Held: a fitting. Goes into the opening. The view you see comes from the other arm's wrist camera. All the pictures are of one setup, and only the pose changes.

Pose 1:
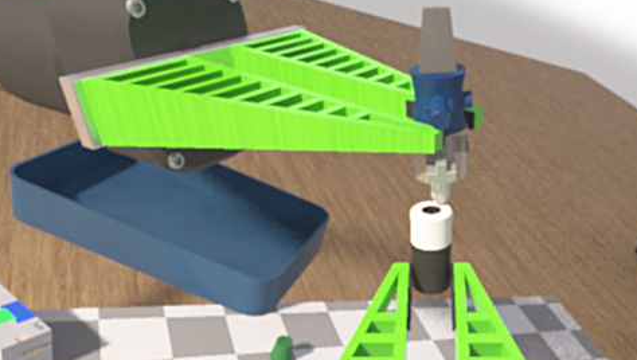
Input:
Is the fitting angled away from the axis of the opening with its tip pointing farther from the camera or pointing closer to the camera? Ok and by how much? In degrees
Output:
farther, 3°
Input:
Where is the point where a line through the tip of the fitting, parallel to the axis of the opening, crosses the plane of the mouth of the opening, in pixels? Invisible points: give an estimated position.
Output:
(440, 204)
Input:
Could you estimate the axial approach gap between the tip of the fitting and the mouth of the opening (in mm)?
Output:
1 mm

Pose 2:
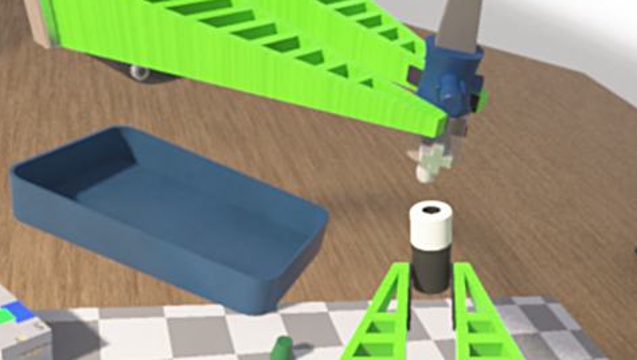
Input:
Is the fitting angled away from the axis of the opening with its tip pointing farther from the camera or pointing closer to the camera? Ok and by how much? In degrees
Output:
farther, 8°
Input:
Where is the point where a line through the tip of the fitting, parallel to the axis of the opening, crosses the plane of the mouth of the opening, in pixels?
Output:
(425, 208)
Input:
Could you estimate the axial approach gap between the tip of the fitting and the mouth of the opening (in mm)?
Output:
9 mm

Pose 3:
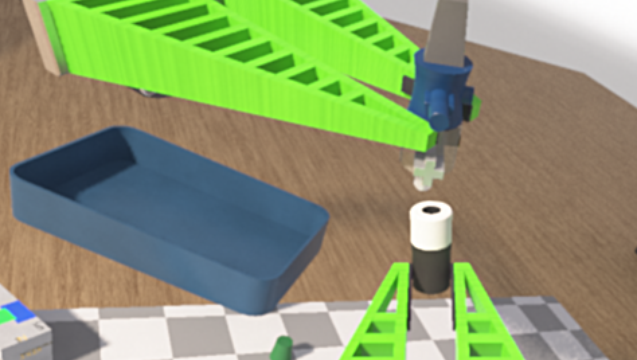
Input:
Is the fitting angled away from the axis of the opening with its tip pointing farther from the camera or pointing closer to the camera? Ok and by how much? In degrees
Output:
farther, 11°
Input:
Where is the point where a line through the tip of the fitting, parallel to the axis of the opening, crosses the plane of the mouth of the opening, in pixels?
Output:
(422, 206)
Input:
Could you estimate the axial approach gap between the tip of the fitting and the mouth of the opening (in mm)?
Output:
6 mm

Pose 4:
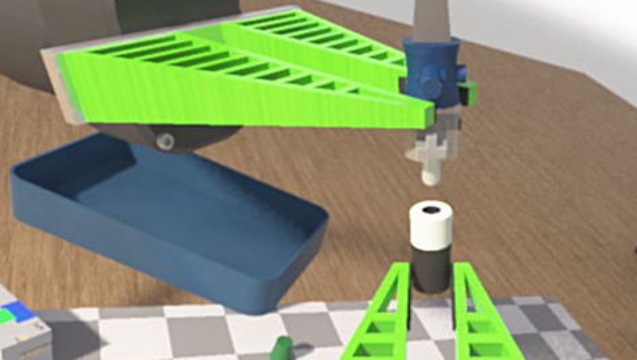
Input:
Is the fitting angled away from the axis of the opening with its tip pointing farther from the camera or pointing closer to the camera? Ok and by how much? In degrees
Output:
0°
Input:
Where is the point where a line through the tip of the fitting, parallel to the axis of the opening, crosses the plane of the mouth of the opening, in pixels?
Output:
(431, 209)
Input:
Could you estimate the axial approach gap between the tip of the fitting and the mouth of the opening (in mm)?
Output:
8 mm

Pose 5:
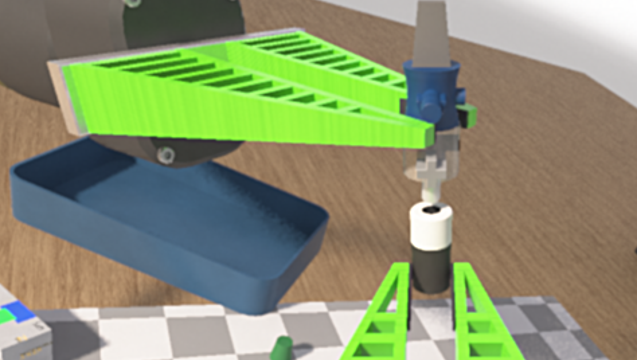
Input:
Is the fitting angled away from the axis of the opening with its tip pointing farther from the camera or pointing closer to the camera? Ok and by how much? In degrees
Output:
0°
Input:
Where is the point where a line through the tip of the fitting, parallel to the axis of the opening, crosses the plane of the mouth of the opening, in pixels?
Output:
(431, 209)
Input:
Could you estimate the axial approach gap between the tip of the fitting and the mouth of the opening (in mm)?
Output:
3 mm

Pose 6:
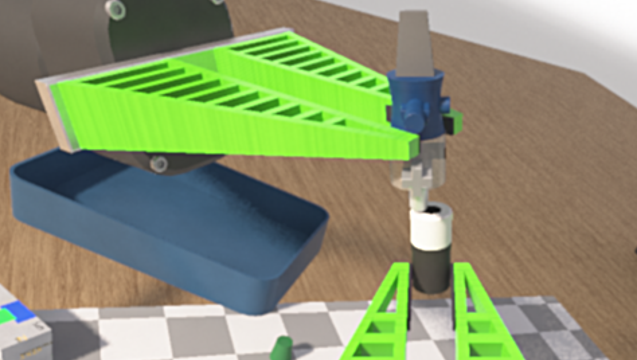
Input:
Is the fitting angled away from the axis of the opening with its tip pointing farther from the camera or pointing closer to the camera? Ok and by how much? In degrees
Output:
0°
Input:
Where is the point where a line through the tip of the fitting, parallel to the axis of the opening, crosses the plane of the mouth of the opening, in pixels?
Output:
(419, 211)
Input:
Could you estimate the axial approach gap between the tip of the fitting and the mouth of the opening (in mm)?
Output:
1 mm

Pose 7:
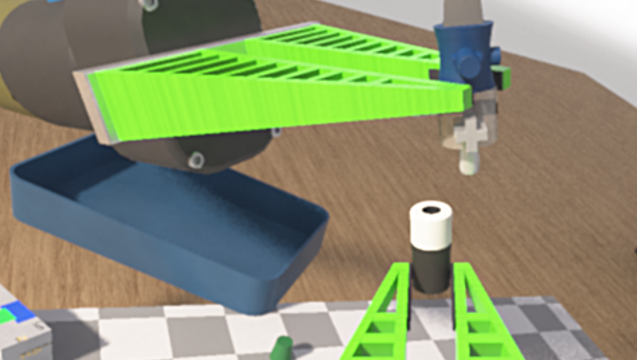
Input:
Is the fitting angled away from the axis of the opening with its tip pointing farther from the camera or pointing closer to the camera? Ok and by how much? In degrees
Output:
closer, 3°
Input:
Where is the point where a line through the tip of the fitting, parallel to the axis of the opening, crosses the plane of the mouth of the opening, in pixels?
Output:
(468, 213)
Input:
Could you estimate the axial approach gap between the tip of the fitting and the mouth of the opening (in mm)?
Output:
12 mm

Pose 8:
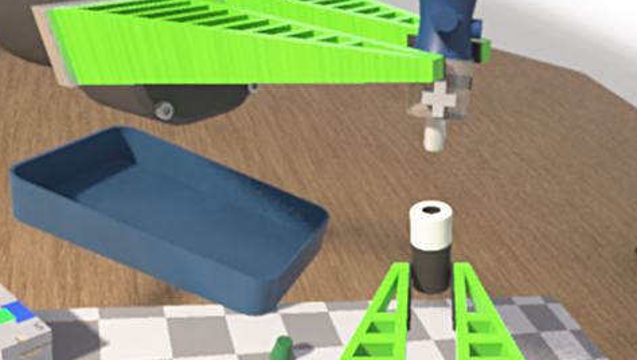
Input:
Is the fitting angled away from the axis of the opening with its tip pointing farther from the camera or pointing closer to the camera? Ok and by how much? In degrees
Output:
closer, 10°
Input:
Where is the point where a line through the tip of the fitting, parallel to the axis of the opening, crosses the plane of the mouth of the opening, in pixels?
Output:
(433, 220)
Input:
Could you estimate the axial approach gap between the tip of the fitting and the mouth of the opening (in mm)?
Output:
19 mm
